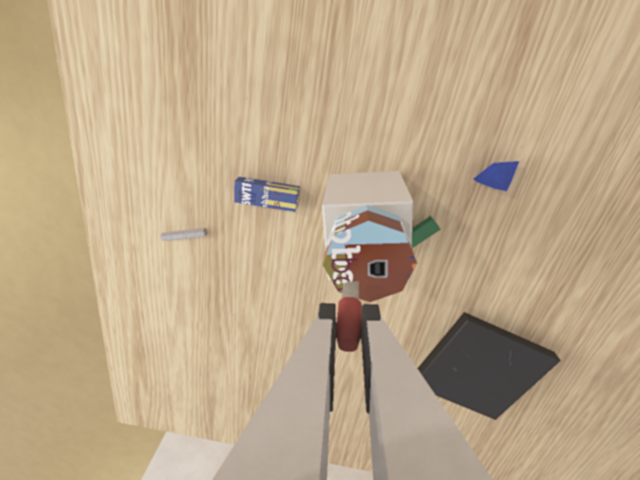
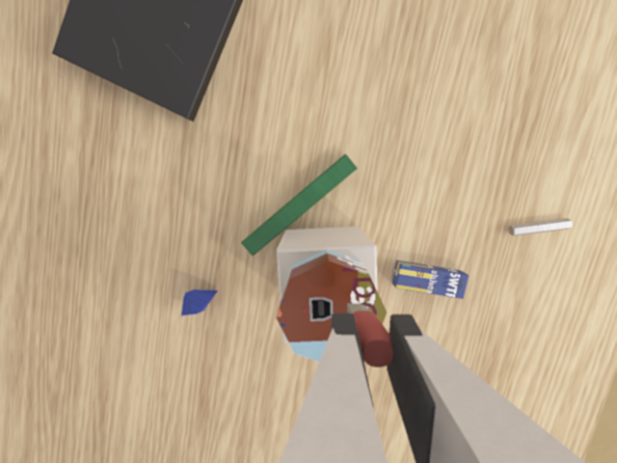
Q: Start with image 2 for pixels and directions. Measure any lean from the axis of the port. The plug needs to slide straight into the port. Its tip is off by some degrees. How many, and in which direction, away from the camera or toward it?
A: 5 degrees, away from the camera.
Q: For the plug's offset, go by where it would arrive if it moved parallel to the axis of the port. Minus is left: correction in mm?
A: -14 mm
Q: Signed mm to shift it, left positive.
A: 14 mm
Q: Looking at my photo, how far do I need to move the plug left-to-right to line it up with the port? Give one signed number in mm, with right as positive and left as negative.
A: -14 mm
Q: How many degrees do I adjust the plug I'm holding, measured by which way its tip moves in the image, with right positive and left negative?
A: 3°
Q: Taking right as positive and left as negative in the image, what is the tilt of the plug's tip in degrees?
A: -3°
